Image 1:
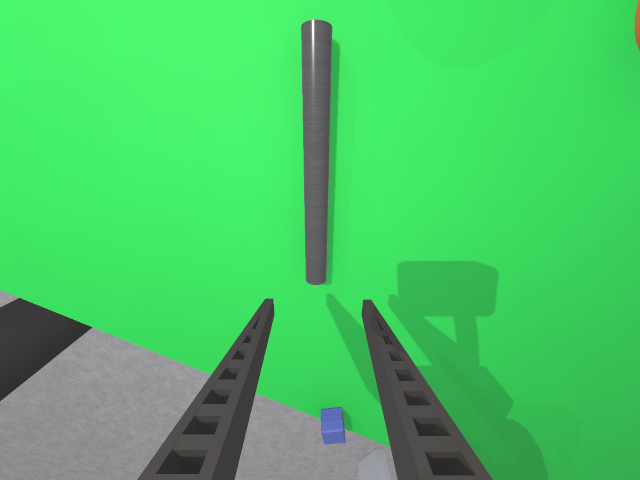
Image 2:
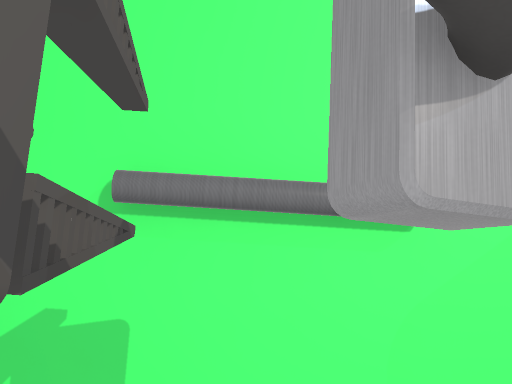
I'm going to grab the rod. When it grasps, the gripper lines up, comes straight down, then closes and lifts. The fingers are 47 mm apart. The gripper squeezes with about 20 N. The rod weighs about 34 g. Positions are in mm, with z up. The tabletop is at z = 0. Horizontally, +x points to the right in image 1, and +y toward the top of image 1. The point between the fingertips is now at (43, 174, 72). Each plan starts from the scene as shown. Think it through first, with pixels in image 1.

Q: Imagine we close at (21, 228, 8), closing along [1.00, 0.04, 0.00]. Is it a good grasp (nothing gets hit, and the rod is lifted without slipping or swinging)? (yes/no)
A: Open fingertips: (253, 185) and (320, 182)
Their height above the table: 8 mm
Way in: a finger hits the rod at (320, 176).
Answer: no

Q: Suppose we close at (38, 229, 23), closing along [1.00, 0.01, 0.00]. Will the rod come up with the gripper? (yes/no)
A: Open fingertips: (273, 186) and (347, 185)
Their height above the table: 23 mm
Way in: clear.
Between the pads: nothing. They close 6 mm short of it.
Answer: no

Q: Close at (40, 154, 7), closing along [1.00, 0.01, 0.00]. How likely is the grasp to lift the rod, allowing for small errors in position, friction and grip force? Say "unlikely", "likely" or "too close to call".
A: Open fingertips: (287, 274) and (343, 274)
Their height above the table: 7 mm
Way in: clear.
The fingers overlap it by 10 mm from their tips.
Width at the pads: 17 mm
Once gripped, the pads press on it head-on.
Weight: about 34 g
Center of mass: (316, 178), 78 mm horizontally from the middle of where it's gripped
The pads can hold that.
Answer: likely

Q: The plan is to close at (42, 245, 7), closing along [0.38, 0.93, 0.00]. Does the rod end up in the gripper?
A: Open fingertips: (305, 190) and (331, 121)
Their height above the table: 7 mm
Way in: a finger hits the rod at (311, 195).
Answer: No
